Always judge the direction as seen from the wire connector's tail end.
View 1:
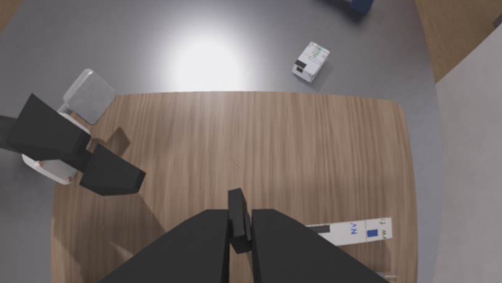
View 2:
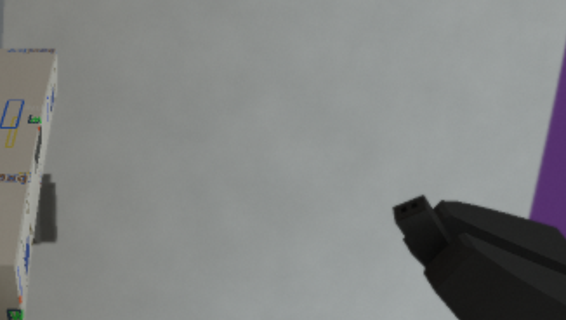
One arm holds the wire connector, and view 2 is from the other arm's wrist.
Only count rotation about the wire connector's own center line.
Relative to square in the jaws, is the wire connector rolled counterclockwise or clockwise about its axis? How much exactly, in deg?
16° counterclockwise

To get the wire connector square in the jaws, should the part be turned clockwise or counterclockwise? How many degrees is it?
16° clockwise
